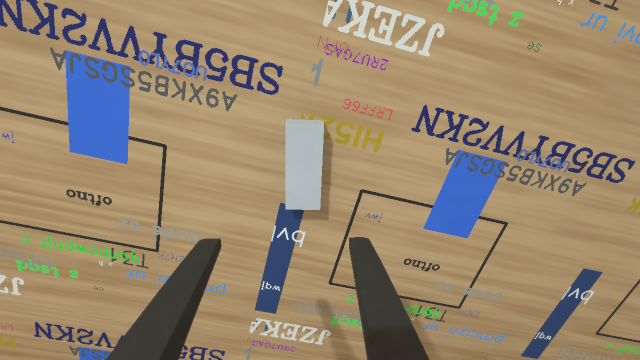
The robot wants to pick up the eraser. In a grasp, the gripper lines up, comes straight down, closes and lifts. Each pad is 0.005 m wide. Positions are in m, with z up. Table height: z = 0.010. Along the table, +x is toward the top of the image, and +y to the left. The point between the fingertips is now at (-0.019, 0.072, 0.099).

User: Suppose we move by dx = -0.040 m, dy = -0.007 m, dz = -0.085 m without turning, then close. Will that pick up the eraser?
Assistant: No.

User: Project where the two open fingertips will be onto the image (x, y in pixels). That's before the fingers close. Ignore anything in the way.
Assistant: (271, 218) and (344, 217)
